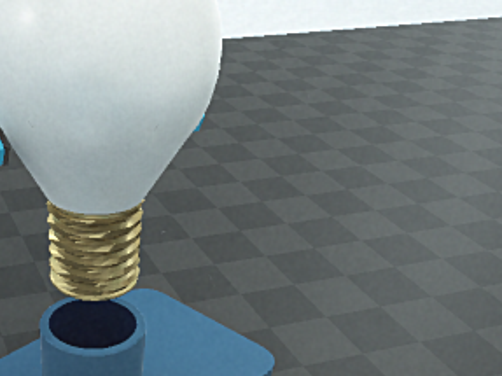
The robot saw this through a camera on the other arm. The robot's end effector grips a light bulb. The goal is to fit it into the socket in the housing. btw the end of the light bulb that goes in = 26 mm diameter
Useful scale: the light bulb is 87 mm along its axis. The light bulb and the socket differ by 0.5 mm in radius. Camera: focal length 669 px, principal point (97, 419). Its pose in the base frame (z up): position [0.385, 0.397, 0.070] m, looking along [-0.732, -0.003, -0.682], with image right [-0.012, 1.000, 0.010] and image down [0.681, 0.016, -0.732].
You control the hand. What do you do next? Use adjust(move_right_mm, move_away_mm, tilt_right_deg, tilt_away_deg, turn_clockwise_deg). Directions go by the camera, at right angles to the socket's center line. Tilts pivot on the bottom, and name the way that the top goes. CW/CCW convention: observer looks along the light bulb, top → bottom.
adjust(-0.4, 0.1, 0, 0, 0)
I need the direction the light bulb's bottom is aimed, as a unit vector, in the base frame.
[0.00, 0.00, -1.00]
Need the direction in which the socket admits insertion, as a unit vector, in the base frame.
[0.00, 0.00, -1.00]
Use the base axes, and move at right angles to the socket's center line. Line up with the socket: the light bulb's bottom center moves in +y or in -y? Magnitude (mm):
0 mm
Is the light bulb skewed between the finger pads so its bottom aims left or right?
Right
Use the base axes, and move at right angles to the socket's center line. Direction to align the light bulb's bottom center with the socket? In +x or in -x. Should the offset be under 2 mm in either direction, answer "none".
none
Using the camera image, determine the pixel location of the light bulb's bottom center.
(94, 278)
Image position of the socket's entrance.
(92, 322)
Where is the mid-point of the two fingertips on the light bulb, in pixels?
(102, 140)
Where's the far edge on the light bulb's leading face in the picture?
(94, 258)
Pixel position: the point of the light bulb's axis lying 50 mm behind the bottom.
(96, 94)
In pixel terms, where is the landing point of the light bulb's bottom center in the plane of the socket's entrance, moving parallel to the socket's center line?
(93, 322)
